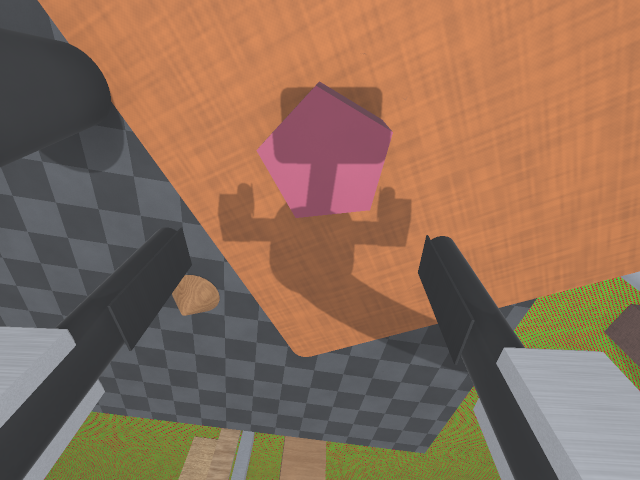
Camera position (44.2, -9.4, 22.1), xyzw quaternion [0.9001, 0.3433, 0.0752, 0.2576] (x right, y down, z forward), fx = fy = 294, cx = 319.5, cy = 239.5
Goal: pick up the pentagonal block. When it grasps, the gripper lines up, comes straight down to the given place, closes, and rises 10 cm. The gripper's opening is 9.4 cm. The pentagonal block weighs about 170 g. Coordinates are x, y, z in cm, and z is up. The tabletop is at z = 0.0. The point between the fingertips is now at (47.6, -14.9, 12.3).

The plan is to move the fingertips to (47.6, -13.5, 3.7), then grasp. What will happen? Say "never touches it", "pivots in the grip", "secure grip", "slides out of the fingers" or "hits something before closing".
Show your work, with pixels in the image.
Open fingertips: (255, 161) and (404, 165)
Their height above the table: 3.7 cm
Way in: clear.
The fingers overlap it by 0.7 cm from their tips.
Width at the pads: 7.6 cm
Once gripped, the pads press on it about 20° from head-on.
Weight: about 170 g
Center of mass: (326, 154), 0.3 cm horizontally from the middle of where it's gripped
The pads can hold that.
Answer: secure grip

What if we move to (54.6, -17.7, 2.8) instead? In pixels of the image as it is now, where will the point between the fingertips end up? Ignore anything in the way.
(361, 257)

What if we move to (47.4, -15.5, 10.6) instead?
(295, 235)

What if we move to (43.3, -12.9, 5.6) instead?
(275, 110)

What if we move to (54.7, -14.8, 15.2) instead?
(441, 394)

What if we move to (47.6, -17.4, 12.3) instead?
(267, 285)

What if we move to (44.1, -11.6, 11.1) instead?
(291, 118)

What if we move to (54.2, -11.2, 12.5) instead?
(485, 289)

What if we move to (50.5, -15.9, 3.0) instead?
(337, 210)
